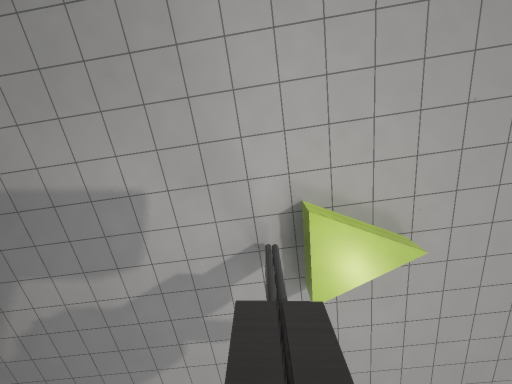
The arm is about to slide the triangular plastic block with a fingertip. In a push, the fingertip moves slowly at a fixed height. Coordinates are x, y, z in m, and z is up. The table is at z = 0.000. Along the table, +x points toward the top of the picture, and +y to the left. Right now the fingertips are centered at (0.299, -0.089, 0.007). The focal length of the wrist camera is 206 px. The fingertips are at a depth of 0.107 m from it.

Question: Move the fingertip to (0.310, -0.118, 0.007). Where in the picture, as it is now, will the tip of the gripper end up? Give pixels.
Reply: (329, 237)

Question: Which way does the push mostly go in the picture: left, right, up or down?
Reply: right

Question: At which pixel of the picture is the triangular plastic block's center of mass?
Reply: (343, 250)

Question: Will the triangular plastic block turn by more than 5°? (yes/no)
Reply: yes
